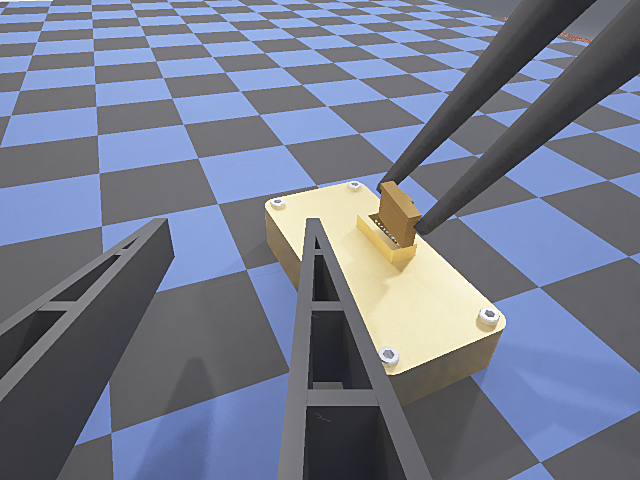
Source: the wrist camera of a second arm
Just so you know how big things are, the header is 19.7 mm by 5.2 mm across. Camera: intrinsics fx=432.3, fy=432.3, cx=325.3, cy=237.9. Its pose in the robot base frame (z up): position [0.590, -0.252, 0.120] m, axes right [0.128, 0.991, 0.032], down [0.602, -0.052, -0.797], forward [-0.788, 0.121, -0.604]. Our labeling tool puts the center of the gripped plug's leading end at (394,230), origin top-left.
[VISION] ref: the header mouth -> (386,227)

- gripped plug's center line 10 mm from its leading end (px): (398,209)

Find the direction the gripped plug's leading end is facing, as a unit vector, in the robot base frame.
[-0.10, 0.02, -1.00]
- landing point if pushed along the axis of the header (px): (394,235)

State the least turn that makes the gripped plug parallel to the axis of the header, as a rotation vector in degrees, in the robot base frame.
[-1, -6, 0]

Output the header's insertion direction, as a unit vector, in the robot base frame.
[0.00, 0.00, -1.00]

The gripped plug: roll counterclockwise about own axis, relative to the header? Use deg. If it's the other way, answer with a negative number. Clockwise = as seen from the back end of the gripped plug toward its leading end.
-5

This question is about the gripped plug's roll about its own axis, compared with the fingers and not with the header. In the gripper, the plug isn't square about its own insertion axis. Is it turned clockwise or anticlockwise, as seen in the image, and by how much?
clockwise, 6°

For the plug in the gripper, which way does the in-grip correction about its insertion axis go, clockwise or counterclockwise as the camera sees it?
counterclockwise
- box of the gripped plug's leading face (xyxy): [377, 214, 413, 249]
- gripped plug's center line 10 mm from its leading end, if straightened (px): (398,208)

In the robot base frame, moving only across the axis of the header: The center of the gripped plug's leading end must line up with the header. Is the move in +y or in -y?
-y

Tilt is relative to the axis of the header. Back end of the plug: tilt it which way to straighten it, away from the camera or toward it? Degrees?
Away from the camera, 6°

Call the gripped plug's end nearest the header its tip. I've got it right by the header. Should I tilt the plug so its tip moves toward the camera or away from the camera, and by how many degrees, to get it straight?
Tip toward the camera, 6°
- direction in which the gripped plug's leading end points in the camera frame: [-0.02, 0.73, 0.68]
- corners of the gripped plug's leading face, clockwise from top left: (377,216), (388,214), (413,246), (401,249)
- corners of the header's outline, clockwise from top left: (367,215), (378,212), (406,240), (394,243)

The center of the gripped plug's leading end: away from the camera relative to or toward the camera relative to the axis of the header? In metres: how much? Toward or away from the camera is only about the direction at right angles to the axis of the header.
toward, 0.004 m

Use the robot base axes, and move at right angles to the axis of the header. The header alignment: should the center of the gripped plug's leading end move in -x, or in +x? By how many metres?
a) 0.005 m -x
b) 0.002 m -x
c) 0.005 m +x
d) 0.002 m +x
a
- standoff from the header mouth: 0.002 m
